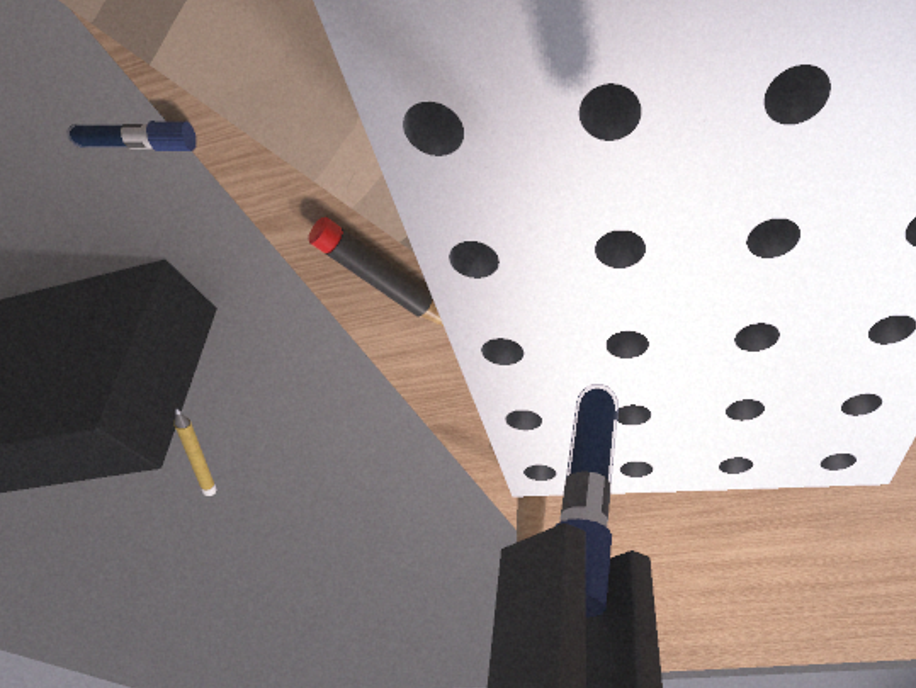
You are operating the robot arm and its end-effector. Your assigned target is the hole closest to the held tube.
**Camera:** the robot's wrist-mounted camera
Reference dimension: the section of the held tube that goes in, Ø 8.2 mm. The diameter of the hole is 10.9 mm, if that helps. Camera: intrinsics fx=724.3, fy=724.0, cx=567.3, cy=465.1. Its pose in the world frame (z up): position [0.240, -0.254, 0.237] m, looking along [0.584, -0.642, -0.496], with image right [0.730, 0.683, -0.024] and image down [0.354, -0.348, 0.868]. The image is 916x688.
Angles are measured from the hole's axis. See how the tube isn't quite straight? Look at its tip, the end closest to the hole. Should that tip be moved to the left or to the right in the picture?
Left
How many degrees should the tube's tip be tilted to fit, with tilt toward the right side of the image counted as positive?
-5°
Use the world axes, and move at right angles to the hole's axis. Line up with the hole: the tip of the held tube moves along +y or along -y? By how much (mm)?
+y, 6 mm
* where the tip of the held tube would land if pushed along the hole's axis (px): (599, 263)
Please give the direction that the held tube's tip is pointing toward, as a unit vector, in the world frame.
[0.11, 0.02, -0.99]
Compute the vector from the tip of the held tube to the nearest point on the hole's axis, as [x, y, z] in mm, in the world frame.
[0.4, 5.8, 0.0]
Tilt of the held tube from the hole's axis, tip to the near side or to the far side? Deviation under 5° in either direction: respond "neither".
neither
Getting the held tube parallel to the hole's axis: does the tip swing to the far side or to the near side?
near side
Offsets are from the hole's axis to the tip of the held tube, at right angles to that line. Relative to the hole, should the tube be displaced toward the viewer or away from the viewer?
Toward the viewer
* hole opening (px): (620, 249)
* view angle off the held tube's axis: 51°
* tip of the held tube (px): (599, 388)
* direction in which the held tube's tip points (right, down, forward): [0.11, -0.83, 0.55]
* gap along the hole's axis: 33 mm
